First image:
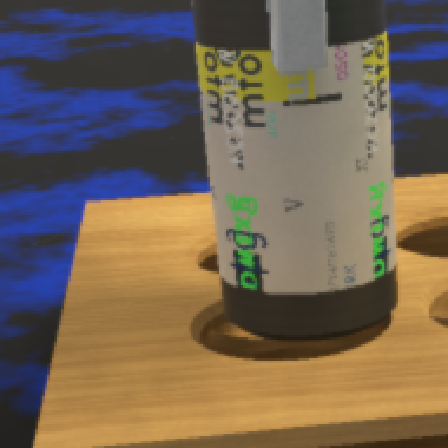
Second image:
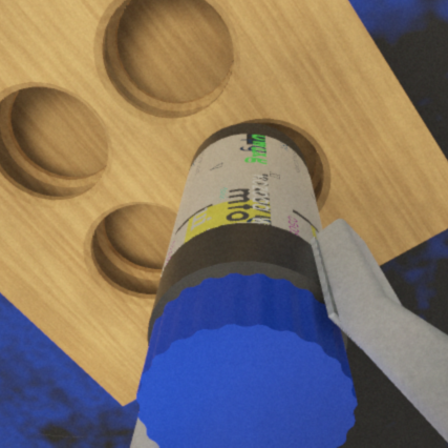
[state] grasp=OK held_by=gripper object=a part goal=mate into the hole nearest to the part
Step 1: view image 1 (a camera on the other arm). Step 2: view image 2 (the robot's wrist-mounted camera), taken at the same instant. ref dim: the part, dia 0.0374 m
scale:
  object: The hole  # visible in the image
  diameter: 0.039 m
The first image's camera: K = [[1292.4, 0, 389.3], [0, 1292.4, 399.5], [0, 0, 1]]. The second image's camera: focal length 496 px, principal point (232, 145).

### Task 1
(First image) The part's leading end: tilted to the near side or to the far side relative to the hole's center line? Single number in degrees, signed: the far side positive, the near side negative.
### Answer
-1.0
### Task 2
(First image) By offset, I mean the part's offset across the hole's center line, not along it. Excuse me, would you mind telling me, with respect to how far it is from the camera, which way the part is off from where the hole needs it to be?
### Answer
Too far from the camera
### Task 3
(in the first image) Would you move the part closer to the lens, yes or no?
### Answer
Yes
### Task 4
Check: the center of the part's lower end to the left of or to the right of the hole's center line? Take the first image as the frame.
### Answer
right
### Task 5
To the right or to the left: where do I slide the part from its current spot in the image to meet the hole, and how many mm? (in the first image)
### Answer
To the left, 5 mm
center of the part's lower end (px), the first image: (312, 311)
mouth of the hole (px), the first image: (291, 320)
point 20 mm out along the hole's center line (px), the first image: (284, 230)
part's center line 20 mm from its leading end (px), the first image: (305, 221)
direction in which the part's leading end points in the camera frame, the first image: [0.05, 0.91, 0.41]
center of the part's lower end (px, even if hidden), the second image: (248, 175)
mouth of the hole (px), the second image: (263, 181)
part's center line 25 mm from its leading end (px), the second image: (248, 217)
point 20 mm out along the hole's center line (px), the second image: (266, 213)
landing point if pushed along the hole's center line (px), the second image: (248, 175)
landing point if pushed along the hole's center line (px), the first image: (312, 313)
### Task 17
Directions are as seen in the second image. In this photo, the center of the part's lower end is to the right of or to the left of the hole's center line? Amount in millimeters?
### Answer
5 mm left
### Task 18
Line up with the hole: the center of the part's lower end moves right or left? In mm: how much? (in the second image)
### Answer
5 mm right
